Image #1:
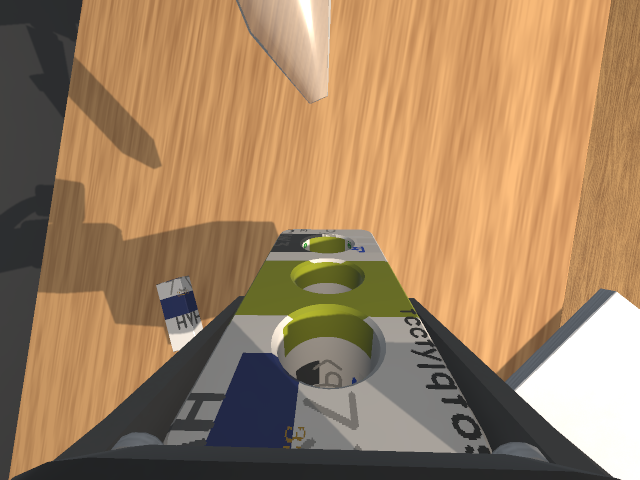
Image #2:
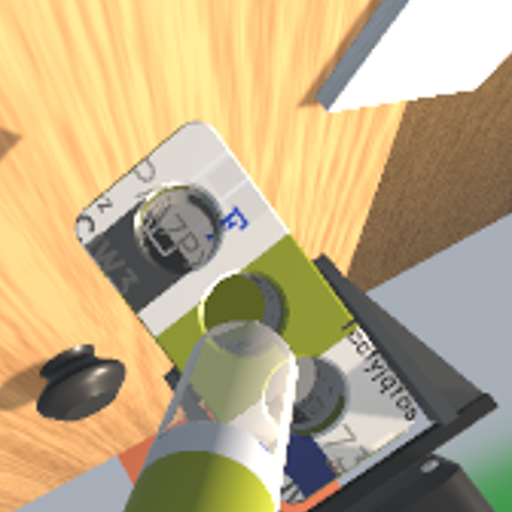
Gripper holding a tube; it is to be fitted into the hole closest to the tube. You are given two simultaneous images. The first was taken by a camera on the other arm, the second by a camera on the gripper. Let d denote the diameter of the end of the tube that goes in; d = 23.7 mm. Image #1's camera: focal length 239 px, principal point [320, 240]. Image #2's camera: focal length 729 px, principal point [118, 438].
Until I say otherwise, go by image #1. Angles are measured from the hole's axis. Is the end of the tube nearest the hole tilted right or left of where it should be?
right
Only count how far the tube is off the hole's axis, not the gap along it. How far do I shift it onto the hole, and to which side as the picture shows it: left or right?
3.1 mm to the right
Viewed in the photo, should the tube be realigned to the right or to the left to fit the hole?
Right
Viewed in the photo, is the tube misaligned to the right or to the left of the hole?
Left
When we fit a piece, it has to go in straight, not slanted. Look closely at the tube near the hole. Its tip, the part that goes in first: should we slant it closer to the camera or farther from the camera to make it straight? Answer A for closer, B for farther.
A
